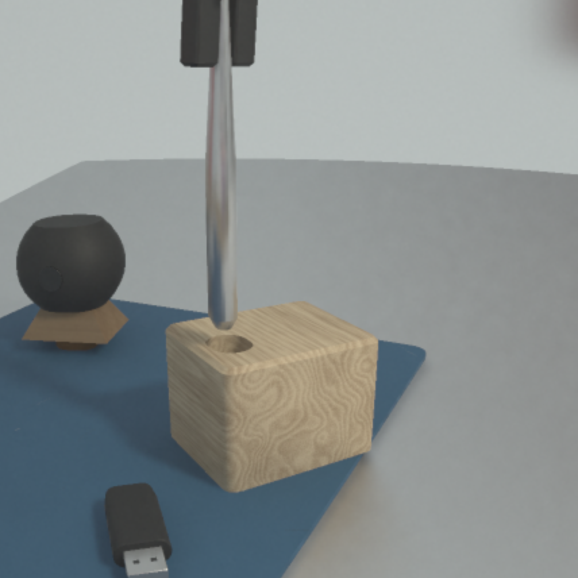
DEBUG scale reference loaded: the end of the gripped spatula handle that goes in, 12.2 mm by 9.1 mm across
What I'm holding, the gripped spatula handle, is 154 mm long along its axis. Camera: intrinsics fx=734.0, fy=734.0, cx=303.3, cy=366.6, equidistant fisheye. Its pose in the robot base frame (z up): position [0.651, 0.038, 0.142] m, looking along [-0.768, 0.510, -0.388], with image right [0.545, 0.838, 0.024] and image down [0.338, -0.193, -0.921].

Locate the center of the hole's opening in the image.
(229, 343)

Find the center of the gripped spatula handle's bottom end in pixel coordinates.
(223, 326)

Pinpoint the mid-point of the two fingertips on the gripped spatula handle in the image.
(217, 66)

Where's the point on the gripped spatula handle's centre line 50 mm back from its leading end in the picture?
(220, 185)

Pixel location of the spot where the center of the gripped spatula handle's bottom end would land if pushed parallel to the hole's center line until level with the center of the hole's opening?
(223, 346)

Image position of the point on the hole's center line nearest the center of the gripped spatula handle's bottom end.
(228, 324)

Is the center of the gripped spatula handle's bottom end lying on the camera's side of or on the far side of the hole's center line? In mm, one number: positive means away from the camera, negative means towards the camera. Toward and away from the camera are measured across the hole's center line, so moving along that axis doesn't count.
-2.7

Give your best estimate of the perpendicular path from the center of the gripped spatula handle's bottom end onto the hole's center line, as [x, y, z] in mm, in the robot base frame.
[-1.5, 3.0, 0.0]

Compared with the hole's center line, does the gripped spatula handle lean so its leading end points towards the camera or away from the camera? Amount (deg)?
0°

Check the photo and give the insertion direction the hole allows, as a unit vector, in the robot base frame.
[0.00, 0.00, -1.00]

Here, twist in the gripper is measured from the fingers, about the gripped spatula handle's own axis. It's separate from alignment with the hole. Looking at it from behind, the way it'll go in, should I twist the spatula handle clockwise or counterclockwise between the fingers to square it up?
counterclockwise

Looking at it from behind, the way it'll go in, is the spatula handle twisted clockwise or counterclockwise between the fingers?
clockwise

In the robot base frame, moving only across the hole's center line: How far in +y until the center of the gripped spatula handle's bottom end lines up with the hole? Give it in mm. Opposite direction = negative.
3.0

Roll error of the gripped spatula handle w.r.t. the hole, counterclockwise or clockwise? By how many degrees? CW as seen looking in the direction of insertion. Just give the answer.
clockwise, 4°
